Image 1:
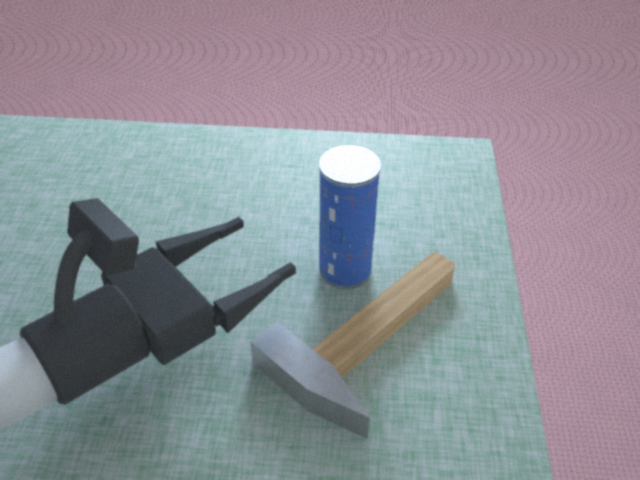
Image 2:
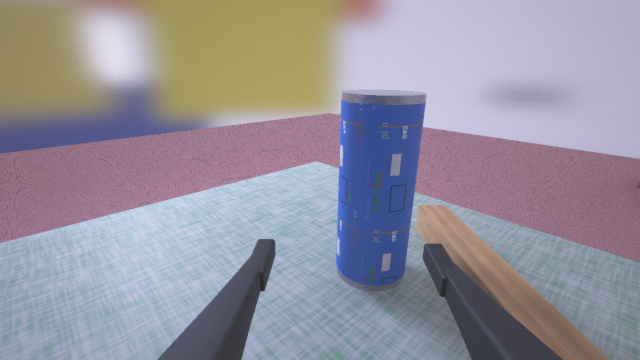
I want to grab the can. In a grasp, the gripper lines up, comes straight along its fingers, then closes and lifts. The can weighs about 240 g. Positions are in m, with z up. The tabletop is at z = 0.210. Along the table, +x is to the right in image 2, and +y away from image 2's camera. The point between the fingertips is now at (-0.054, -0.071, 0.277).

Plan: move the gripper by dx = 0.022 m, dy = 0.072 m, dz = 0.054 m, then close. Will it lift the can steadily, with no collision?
Yes.
